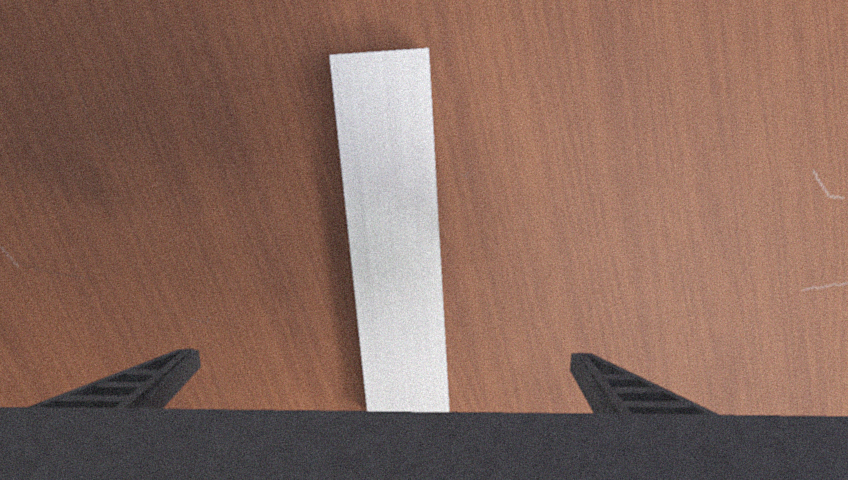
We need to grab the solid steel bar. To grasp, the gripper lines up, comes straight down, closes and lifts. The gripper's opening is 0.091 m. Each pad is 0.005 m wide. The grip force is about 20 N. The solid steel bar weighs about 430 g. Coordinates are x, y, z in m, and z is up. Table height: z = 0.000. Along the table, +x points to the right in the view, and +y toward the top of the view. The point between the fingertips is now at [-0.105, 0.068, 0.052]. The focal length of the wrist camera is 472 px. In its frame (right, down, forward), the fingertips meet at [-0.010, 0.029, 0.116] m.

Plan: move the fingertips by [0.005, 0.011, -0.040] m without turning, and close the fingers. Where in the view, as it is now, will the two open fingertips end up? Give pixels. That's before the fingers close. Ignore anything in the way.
[268, 265] and [550, 267]

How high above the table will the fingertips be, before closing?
0.012 m

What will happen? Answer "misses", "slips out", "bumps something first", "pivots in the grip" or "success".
success

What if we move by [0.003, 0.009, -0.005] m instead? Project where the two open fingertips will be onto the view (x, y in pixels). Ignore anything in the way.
[215, 316] and [577, 320]
